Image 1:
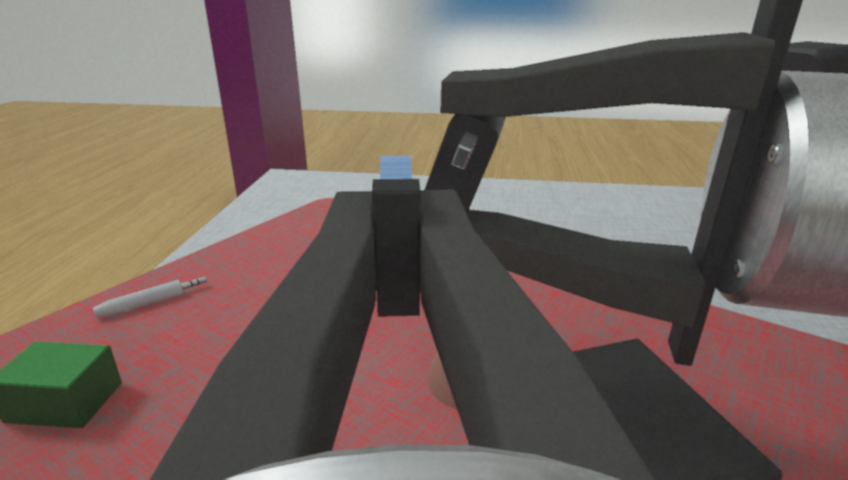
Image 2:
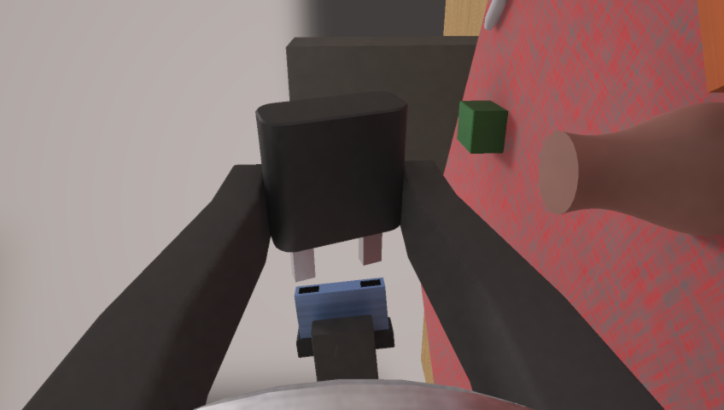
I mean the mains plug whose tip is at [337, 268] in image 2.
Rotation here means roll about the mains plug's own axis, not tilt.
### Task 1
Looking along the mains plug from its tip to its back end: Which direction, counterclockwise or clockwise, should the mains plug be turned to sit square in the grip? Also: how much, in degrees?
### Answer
Counterclockwise, 18°
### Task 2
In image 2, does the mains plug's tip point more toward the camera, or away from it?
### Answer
Away
